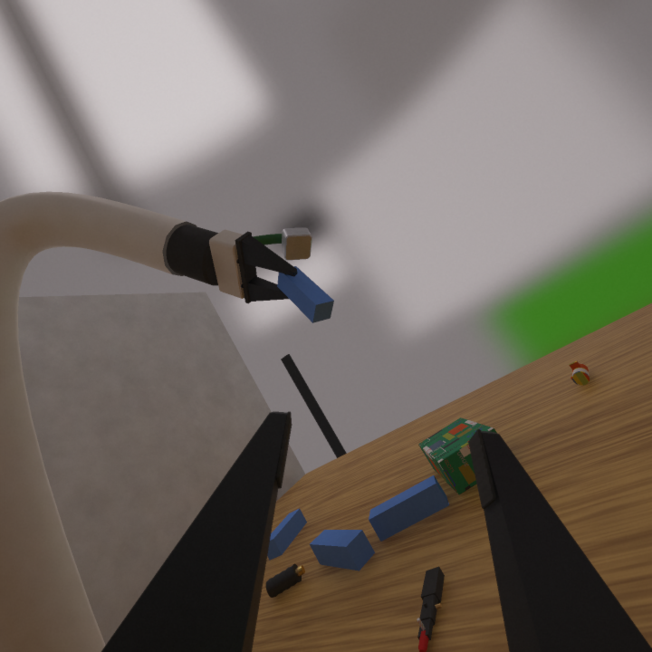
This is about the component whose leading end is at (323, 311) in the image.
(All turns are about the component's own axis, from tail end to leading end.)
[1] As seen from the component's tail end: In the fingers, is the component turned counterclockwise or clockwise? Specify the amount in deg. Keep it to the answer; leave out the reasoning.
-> counterclockwise, 10°
